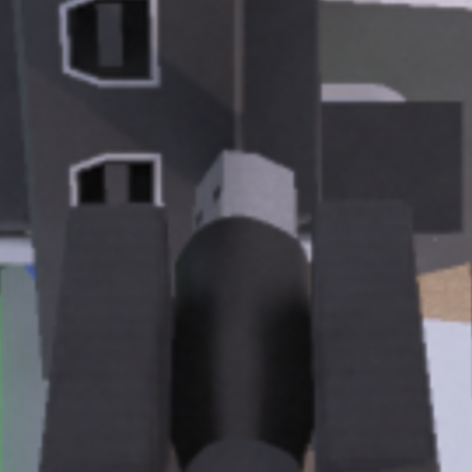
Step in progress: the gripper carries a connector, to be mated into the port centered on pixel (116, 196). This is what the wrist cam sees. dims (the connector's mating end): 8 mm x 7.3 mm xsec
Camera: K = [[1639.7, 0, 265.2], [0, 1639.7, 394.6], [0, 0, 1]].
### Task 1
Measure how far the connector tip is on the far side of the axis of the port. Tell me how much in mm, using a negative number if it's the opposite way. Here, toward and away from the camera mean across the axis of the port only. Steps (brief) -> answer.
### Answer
Tip at [241, 183], port at [116, 196]
Gap along the axis ≈ 1.5 mm
Pushed straight in, it lands at [240, 176]
Its miss has a component of 21.0 px towards the camera
Scale that way ≈ 8.81 px/mm
Offset = 21.0 / 8.81 = 2.4 mm
So: -2.4

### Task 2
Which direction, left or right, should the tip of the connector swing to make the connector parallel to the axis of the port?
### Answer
Left

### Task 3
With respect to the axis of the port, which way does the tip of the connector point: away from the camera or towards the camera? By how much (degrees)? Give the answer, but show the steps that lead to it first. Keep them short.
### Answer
If it were straight, the connector would be seen about 29° from end-on
It's seen about 38° from end-on
Its rear end leans 38 - 29 = 9° away from the camera, so its tip points towards the camera
So: Towards, 9°

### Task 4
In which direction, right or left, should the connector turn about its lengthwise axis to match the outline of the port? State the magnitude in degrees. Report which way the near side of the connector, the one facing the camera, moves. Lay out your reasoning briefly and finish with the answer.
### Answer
Across its tip, its midline runs from [209, 169] to [273, 198]
Matched to the port, that would run from [204, 183] to [278, 184]
So it's rolled about 30° right
So: Left, 30°

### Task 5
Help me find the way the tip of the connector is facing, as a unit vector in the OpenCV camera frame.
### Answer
[-0.01, -0.72, 0.70]

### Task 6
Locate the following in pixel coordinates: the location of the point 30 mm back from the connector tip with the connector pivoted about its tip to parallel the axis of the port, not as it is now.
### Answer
[253, 357]
